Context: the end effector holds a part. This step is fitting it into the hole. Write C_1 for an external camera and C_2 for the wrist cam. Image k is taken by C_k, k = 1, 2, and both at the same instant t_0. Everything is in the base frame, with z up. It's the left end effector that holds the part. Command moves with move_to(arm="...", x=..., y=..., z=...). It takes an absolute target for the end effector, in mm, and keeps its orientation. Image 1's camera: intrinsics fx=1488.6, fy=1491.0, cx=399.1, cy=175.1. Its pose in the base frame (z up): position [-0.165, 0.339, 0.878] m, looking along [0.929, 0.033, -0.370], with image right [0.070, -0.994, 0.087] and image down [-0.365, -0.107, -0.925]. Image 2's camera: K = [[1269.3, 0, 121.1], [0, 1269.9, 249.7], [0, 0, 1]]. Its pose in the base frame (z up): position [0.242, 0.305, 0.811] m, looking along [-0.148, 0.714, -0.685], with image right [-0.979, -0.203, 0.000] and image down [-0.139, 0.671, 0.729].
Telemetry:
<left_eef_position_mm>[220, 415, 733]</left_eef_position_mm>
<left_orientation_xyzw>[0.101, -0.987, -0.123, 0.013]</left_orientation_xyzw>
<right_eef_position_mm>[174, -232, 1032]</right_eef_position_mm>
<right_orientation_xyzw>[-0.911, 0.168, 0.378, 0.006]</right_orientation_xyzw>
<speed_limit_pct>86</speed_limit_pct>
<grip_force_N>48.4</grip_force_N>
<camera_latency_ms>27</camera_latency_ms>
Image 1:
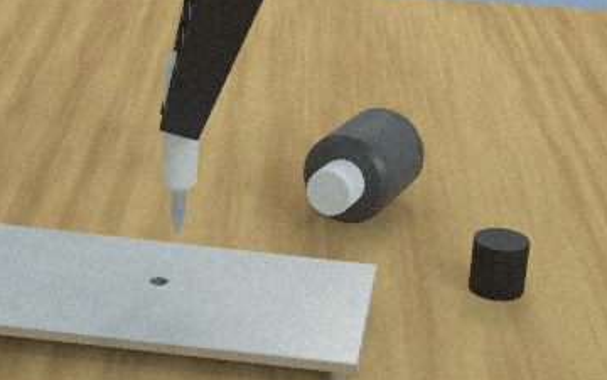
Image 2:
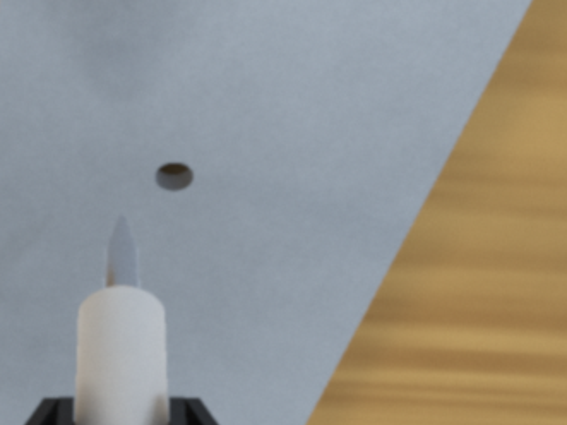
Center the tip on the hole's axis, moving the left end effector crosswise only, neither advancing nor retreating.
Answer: move_to(arm="left", x=212, y=418, z=733)
